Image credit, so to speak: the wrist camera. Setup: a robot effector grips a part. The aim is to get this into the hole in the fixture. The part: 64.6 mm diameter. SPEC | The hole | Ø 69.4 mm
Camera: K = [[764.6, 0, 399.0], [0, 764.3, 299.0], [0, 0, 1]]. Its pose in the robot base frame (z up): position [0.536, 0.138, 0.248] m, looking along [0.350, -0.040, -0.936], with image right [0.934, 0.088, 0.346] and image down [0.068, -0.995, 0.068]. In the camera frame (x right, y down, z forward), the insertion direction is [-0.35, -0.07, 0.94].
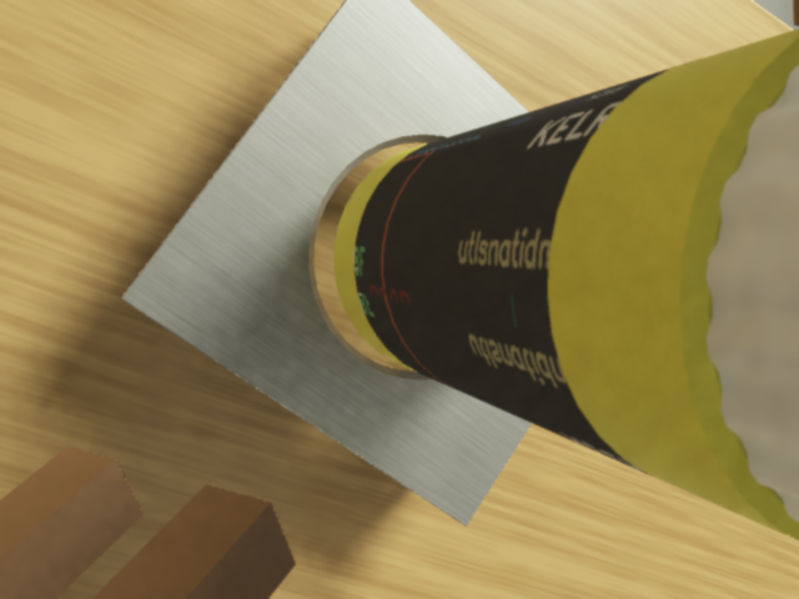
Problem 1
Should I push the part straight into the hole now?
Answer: Yes. It's lined up and straight, so guide it straight in.

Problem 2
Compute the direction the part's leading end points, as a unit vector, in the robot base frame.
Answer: [0.00, 0.01, -1.00]

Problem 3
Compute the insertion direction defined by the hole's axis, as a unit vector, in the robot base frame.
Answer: [0.00, 0.00, -1.00]
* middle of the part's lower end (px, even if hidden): (440, 259)
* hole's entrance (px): (428, 258)
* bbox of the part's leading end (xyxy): [338, 152, 533, 363]
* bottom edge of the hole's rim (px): (423, 373)
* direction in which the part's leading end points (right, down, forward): [-0.35, -0.07, 0.94]
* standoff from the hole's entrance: 10 mm
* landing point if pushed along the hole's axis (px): (427, 258)
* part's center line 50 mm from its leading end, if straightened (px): (529, 263)
